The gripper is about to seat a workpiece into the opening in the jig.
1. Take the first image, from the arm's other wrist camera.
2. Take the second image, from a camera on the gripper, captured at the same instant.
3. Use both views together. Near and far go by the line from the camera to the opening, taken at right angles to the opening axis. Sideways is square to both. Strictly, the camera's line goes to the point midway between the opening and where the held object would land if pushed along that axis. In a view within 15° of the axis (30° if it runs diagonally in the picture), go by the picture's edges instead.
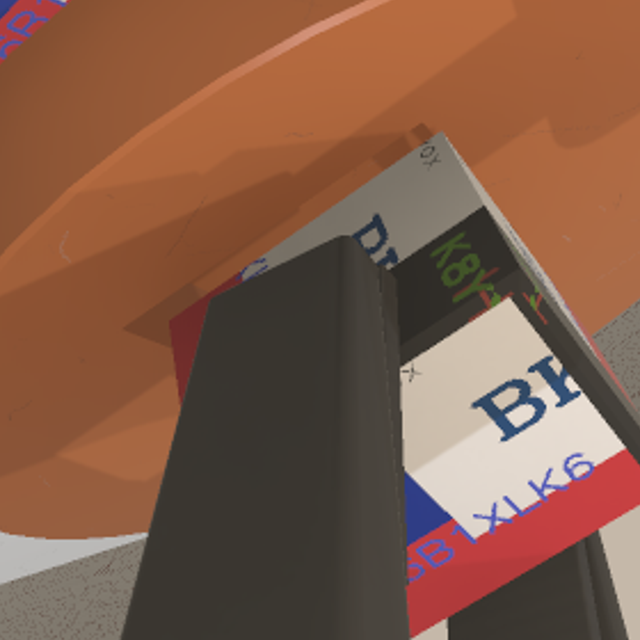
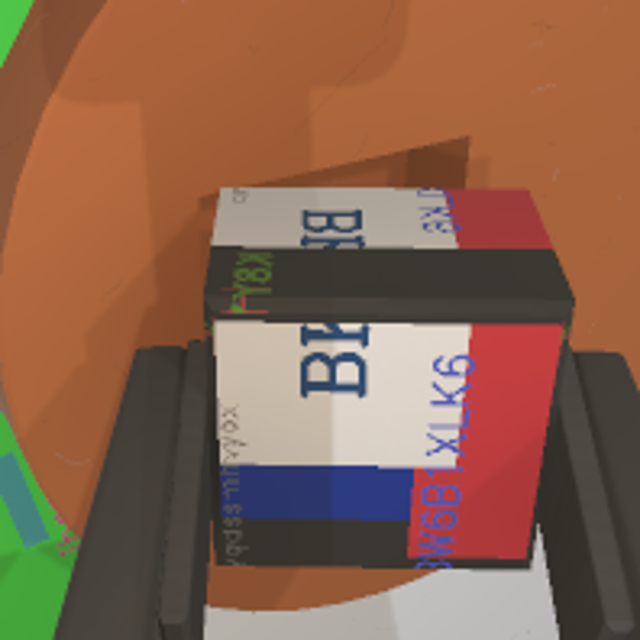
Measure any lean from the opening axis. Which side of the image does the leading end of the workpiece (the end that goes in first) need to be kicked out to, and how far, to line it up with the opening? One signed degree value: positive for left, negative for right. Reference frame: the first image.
5.1°
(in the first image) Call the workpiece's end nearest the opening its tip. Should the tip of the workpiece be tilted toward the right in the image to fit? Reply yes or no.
no
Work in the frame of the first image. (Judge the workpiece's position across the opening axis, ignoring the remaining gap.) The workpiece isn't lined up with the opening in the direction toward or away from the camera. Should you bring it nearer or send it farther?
Farther
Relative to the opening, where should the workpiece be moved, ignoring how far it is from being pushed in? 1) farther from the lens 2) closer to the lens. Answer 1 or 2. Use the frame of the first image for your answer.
1
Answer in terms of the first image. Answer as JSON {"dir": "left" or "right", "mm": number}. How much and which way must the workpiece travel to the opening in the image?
{"dir": "left", "mm": 2.1}
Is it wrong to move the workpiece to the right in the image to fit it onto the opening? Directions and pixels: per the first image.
Yes
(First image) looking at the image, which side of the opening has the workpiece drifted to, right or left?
right
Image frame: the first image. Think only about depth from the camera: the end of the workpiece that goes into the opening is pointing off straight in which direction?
Away from the camera
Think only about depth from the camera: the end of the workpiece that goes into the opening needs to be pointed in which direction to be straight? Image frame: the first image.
Toward the camera
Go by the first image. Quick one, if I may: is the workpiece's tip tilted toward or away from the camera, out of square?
Away
